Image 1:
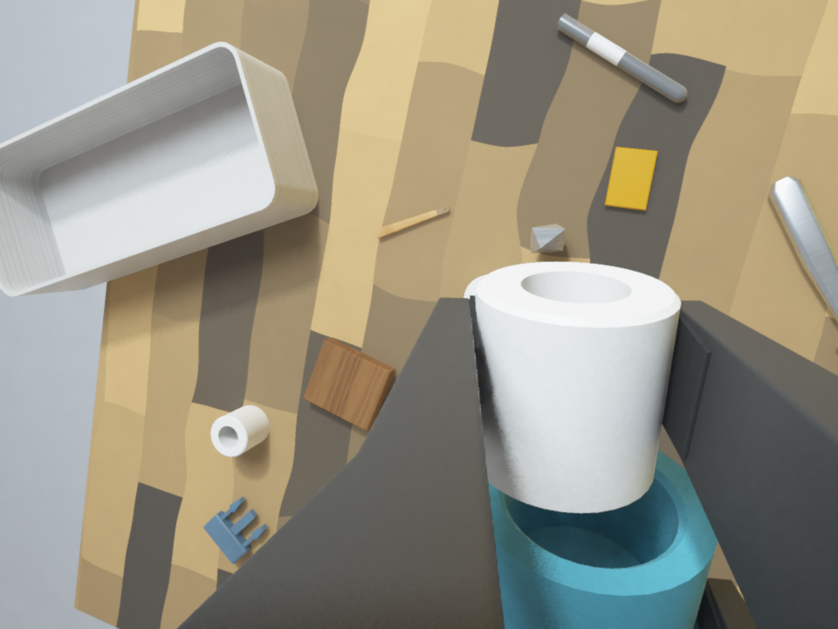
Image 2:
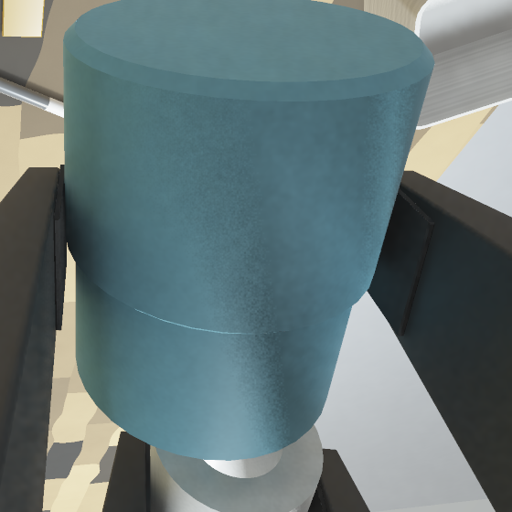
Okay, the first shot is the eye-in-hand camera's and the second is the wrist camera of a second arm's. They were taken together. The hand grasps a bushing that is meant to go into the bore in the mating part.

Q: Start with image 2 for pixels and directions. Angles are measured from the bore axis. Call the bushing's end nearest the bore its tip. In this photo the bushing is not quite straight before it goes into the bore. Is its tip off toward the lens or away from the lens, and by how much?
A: Toward the lens, 5.0°

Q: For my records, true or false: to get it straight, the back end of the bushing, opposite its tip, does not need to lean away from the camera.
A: True

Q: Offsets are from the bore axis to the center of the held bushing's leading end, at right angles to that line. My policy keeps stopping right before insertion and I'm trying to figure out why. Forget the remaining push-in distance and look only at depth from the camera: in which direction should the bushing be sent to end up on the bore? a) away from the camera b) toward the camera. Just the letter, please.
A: a

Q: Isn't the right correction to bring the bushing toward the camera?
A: No
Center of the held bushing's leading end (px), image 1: (559, 454)
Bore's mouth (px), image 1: (589, 495)
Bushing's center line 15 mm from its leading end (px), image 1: (567, 368)
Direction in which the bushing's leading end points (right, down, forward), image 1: [0.01, 0.94, 0.34]
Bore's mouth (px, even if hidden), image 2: (197, 353)
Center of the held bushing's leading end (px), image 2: (235, 435)
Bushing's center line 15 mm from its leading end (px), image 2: (224, 484)
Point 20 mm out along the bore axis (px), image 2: (187, 434)
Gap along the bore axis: 12.8 mm
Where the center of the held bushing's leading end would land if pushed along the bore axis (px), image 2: (245, 380)
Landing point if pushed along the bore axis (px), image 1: (552, 515)

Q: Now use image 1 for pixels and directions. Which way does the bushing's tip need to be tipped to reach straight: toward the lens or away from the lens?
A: Away from the lens, by 4.9°.

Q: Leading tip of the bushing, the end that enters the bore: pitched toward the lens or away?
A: Toward the lens
